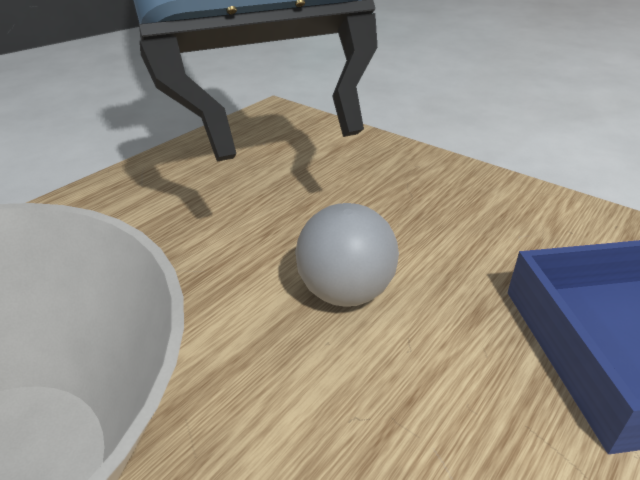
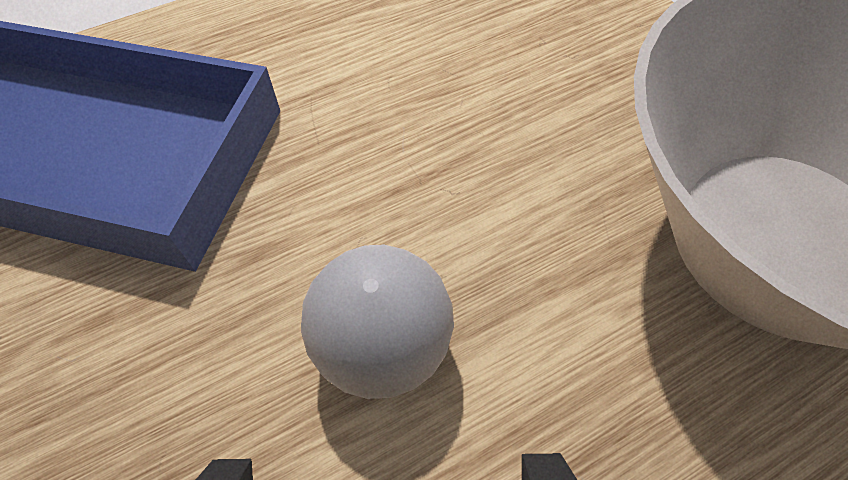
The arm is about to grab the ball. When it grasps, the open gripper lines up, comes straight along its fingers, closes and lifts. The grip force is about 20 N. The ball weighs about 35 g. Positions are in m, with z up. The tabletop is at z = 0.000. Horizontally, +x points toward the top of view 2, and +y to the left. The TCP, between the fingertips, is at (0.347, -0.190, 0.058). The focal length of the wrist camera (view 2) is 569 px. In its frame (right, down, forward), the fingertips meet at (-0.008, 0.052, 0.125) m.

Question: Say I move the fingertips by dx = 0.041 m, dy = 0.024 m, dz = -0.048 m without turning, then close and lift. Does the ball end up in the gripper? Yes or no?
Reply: No

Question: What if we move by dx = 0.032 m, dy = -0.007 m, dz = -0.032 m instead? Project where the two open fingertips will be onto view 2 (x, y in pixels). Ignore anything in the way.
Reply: (322, 382) and (521, 378)
